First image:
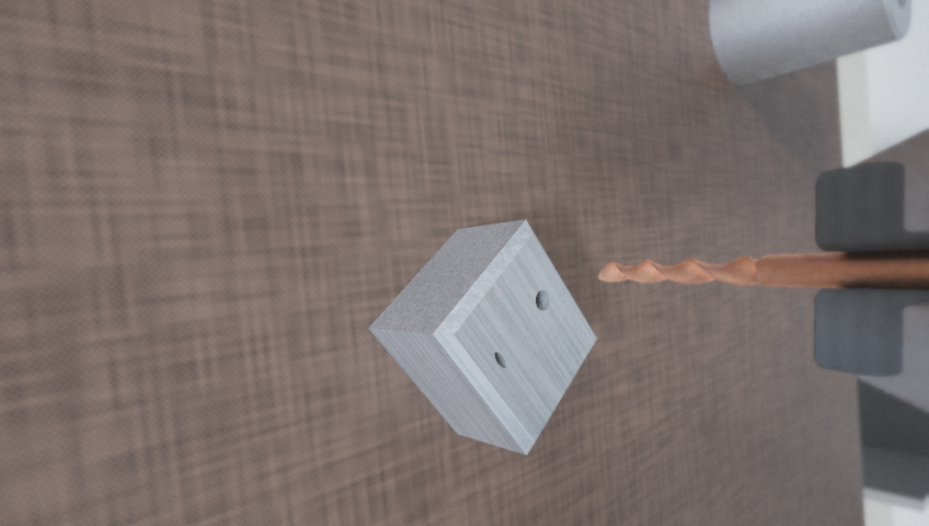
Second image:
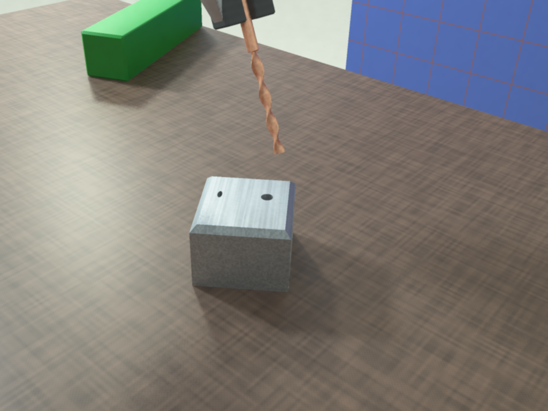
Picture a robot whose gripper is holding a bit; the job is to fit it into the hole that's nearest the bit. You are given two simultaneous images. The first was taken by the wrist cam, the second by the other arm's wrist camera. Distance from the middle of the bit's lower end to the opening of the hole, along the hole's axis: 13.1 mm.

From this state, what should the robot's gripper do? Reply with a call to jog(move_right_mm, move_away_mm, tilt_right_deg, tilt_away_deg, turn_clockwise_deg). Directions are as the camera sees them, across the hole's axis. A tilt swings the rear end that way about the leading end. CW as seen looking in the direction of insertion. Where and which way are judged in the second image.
jog(-3.2, -3.3, 16, -14, 0)
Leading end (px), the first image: (605, 271)
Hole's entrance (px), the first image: (542, 300)
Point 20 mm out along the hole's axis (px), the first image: (646, 301)
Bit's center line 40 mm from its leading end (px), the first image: (870, 270)
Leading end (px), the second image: (279, 152)
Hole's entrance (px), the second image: (267, 197)
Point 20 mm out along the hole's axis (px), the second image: (268, 136)
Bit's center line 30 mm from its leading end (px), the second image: (252, 48)
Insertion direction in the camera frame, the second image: [-0.03, 0.84, 0.54]
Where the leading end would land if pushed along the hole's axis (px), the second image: (277, 191)
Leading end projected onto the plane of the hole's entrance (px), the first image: (541, 274)
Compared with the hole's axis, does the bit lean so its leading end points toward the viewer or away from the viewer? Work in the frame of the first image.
Away
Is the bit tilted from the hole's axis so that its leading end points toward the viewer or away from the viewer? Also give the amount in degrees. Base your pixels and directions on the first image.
Away, 21°
